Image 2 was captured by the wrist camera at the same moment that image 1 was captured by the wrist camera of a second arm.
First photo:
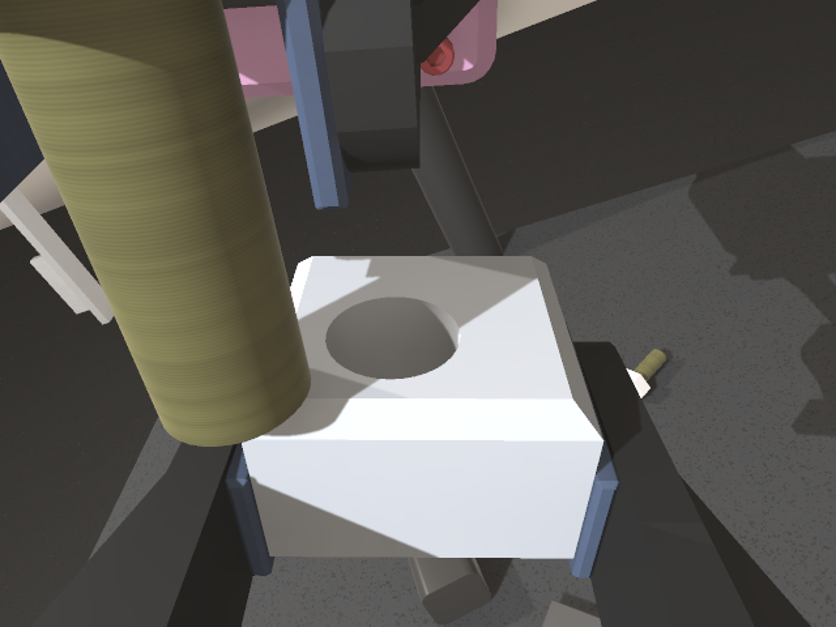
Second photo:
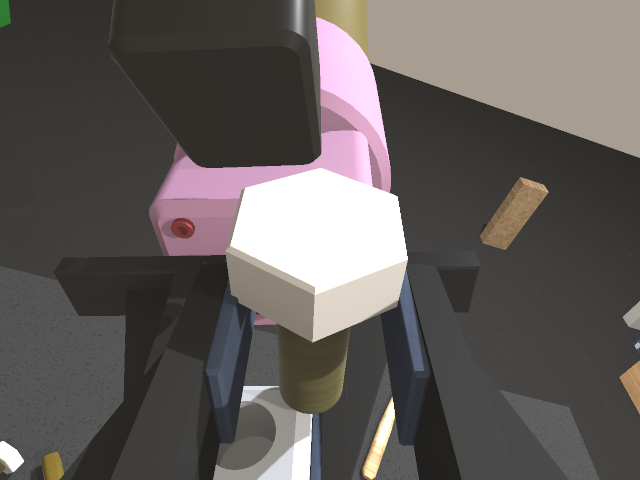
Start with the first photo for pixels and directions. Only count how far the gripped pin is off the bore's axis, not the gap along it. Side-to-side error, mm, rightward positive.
-11.7 mm

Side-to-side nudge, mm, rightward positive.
11.7 mm

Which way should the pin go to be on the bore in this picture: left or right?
right

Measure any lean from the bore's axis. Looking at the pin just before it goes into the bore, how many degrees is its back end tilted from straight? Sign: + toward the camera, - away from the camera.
-2.7°

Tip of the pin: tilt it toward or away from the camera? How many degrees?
Away, 2.7°

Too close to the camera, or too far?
Too close.

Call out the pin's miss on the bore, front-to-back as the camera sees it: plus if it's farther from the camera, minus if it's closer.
-5.4 mm

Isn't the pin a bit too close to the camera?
Yes

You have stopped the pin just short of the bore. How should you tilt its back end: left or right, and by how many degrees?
Right, 4.3°

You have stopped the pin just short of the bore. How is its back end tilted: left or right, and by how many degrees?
Left, 4.3°

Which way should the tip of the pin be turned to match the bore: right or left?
Left
